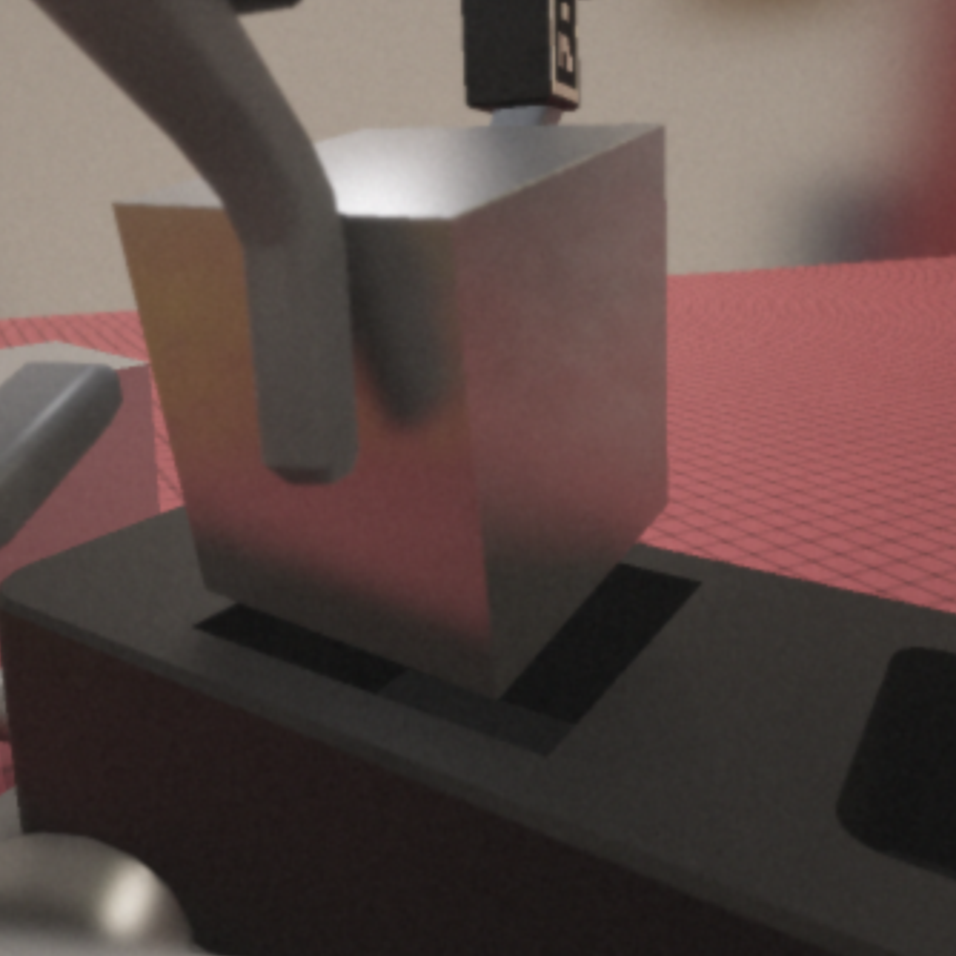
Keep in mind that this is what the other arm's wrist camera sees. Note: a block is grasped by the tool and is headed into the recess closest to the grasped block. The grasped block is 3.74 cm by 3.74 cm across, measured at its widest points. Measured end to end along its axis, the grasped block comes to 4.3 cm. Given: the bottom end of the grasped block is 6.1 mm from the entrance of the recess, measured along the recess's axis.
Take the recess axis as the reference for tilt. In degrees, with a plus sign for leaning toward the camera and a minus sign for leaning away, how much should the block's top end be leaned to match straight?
-9°
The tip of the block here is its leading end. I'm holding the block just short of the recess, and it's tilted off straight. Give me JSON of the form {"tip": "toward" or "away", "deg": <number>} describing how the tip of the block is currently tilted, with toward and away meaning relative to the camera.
{"tip": "away", "deg": 9}
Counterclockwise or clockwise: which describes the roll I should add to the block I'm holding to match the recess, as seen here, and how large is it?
Counterclockwise, 3°.
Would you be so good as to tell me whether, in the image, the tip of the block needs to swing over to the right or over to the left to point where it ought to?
It needs to swing 6° over to the left.
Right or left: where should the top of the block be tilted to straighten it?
right
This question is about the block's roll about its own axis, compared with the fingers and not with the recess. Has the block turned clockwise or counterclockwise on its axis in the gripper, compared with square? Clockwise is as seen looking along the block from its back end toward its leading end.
Clockwise
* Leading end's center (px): (442, 547)
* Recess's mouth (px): (460, 603)
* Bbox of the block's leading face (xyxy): [205, 449, 667, 701]
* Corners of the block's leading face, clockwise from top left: (205, 590), (406, 449), (667, 506), (497, 701)
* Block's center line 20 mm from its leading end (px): (422, 382)
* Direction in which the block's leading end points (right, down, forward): [0.11, 0.90, 0.41]
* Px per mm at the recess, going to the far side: 3.9
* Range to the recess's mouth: 11.1 cm
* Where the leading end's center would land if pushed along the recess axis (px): (441, 597)
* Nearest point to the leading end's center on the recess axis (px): (461, 552)
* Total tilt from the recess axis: 11 degrees
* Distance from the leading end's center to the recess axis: 2.5 mm
